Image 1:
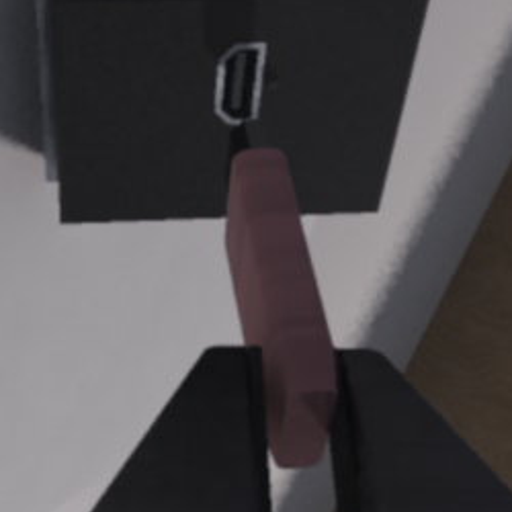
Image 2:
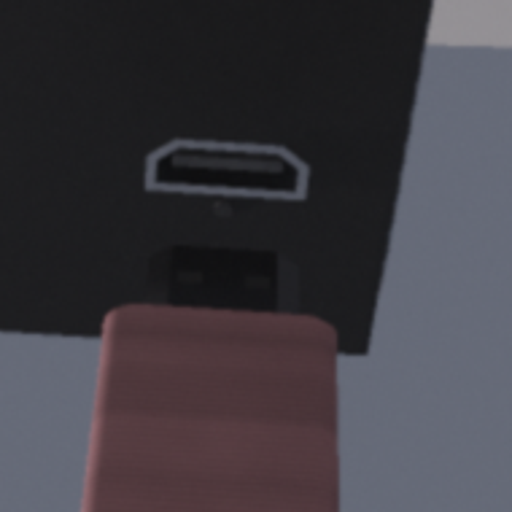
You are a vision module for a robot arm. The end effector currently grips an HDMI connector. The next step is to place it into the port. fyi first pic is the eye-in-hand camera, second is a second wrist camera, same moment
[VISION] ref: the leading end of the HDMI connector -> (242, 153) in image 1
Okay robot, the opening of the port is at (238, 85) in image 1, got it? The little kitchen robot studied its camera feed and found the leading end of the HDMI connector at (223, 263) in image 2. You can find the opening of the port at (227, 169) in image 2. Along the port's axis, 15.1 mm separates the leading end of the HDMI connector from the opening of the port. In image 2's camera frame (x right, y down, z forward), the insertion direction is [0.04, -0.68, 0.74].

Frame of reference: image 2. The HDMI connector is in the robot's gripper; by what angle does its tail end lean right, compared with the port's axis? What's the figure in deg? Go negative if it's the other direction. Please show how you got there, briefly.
Leading end at (223, 263)
20 mm back along its center line: (214, 432)
If it were straight, that would be at (215, 427)
The difference has a component of 0.5 px left
At about 11.84 px/mm, that's 0.5 / 11.84 = 0.0 mm
Its tail end leans asin(0.0 / 20) = 0° that way
Answer: 0
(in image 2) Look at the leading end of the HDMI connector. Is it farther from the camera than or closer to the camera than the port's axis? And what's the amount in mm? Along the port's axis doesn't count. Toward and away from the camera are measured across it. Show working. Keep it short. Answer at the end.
Image 2: leading end at (223, 263), port at (227, 169)
Image 1: leading end at (242, 153), port at (238, 85)
Let g be the gap along the axis, d the offset away from image 2's camera, and s the offset to the right in image 2
s ≈ 0.1 mm
In image 2 it looks 8.8 mm out along the axis: 0.65 g + 0.76 d = 8.8
In image 1 it looks -1.3 mm across the axis (right is positive): 0.98 d + 0.19 s = -1.3
Solving: g = 15.1 mm, d = -1.3 mm
Answer: Closer, 1.3 mm
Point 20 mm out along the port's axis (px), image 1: (256, 177)
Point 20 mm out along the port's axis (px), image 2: (220, 310)
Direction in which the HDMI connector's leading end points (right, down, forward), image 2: [0.04, -0.70, 0.71]
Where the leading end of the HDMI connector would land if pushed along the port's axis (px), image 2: (228, 159)
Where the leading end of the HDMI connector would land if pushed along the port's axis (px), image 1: (230, 84)
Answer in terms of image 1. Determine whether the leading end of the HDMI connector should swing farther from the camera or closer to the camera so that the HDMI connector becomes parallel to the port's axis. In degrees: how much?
0°
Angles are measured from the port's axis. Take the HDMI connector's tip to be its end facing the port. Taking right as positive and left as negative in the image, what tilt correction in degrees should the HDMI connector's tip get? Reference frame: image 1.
2°
